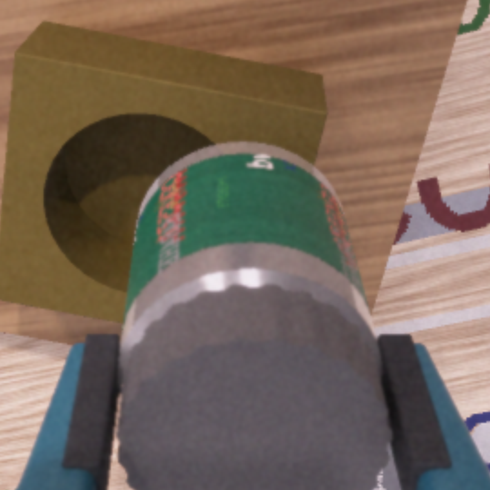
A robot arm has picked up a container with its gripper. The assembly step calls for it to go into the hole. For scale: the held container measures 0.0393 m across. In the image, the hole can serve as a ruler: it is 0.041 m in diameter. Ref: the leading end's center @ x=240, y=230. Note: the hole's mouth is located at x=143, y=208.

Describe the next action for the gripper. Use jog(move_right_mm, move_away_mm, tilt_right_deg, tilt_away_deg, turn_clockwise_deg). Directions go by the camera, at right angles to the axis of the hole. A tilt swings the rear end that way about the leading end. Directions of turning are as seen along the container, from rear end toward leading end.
jog(-19.4, 4.4, -5, -3, 0)
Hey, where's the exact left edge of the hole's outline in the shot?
x=43, y=189
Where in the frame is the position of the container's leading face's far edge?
x=223, y=305
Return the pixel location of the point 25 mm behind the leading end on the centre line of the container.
x=245, y=308
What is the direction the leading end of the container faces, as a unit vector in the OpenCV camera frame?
[0.00, -0.48, 0.88]
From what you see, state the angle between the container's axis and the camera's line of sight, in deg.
31
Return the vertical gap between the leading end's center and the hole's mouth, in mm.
10.1
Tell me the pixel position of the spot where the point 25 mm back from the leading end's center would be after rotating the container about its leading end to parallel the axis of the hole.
x=234, y=300
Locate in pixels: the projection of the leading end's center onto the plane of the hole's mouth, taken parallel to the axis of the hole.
x=242, y=207
